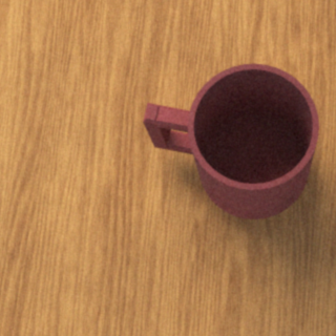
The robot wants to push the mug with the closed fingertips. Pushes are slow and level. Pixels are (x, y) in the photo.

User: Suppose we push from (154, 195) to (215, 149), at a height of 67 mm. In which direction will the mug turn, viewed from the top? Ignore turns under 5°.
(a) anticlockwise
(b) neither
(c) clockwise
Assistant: b
